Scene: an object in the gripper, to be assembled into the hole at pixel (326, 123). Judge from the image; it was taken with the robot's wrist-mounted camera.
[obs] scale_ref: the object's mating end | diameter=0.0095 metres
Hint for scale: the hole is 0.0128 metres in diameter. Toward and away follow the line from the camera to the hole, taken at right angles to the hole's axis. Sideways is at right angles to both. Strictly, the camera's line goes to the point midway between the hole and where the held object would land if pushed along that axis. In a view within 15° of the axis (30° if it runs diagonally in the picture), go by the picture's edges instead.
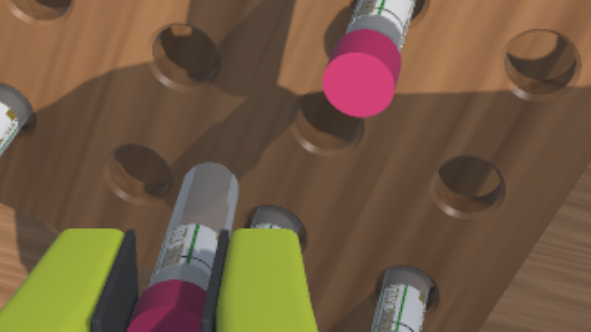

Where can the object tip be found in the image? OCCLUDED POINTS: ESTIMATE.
[211, 187]

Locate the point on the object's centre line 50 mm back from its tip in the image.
[177, 315]

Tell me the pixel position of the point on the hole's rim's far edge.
[315, 149]

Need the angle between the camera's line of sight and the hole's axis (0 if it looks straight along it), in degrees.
32°

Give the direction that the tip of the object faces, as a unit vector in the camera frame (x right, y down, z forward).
[0.00, -0.35, 0.94]

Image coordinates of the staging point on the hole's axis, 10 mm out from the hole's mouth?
[316, 151]

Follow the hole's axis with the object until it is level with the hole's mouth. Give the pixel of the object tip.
[256, 92]

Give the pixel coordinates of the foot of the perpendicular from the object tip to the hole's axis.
[290, 222]

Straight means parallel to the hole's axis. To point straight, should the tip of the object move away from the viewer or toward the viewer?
toward

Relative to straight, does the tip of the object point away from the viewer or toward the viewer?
away

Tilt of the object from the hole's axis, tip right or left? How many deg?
left, 5°
